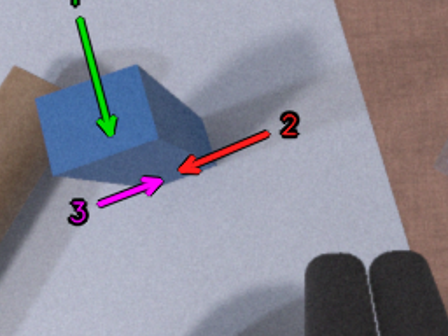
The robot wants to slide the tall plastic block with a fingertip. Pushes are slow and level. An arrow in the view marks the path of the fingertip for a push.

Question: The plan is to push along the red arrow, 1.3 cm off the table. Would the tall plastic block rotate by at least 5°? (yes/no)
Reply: yes
